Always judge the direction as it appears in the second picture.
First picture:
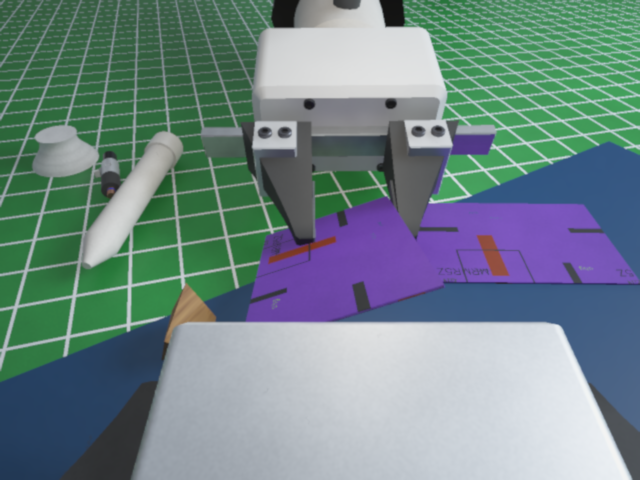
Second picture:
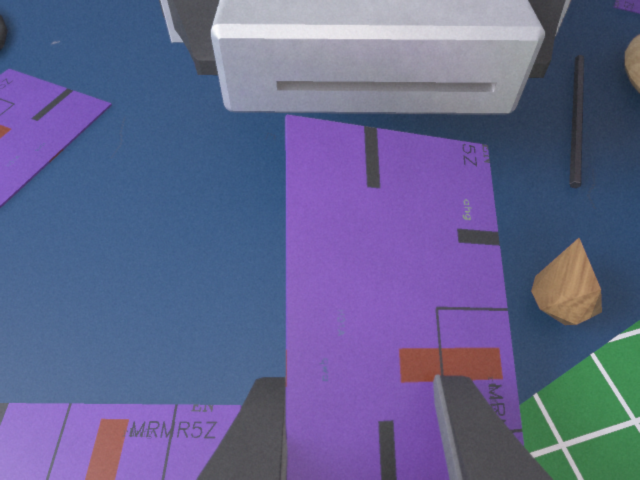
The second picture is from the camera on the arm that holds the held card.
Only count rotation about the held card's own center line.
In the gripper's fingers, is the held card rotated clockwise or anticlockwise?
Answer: Clockwise
